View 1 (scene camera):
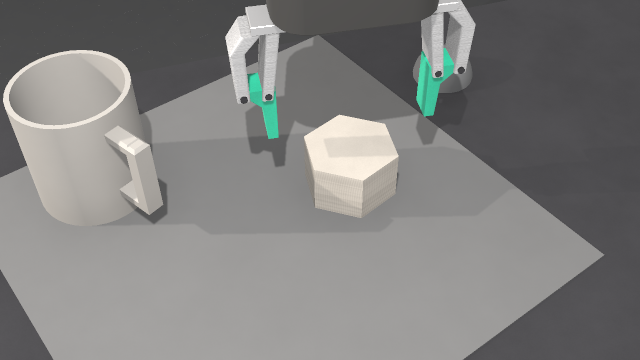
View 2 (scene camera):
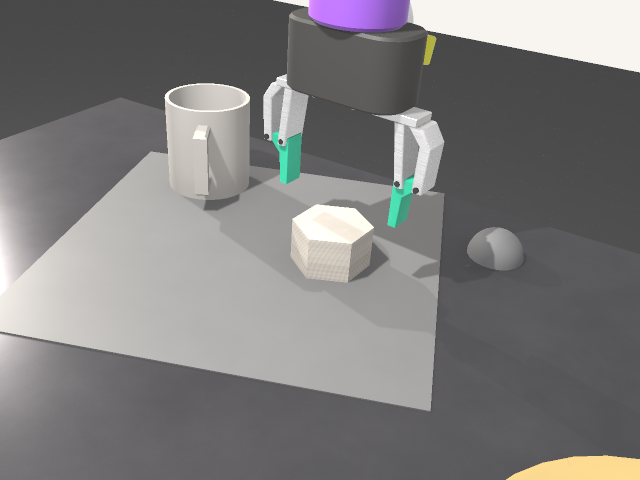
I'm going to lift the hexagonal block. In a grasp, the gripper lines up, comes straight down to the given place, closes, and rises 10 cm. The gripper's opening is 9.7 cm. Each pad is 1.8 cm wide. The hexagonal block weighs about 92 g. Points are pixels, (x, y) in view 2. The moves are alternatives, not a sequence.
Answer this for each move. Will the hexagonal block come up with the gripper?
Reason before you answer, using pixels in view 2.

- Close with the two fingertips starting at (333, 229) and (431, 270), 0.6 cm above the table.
Way in: clear.
The fingers overlap it by 3.0 cm from their tips.
They only catch its edge, so the first finger pushes it aside.
Answer: No

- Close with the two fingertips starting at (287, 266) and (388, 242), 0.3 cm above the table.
Way in: clear.
The fingers overlap it by 3.3 cm from their tips.
Width at the pads: 5.7 cm
Once gripped, the pads press on it head-on.
Weight: about 92 g
Center of mass: (331, 242), 0.2 cm horizontally from the middle of where it's gripped
The pads can hold that.
Answer: Yes

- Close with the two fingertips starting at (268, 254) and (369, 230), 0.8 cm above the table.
Way in: clear.
The fingers overlap it by 2.8 cm from their tips.
Width at the pads: 5.7 cm
Once gripped, the pads press on it head-on.
Weight: about 92 g
Center of mass: (331, 242), 1.8 cm horizontally from the middle of where it's gripped
The pads can hold that.
Answer: Yes

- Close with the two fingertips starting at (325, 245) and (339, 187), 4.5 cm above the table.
Way in: clear.
Between the pads: nothing. They close 0.9 cm short of it.
Answer: No

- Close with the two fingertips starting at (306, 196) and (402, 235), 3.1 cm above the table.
Way in: clear.
The fingers overlap it by 0.6 cm from their tips.
They meet a corner or a slope.
That's too steep for friction to hold.
Answer: No

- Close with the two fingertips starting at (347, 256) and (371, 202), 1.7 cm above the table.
Way in: a finger hits the hexagonal block at (338, 234).
Answer: No
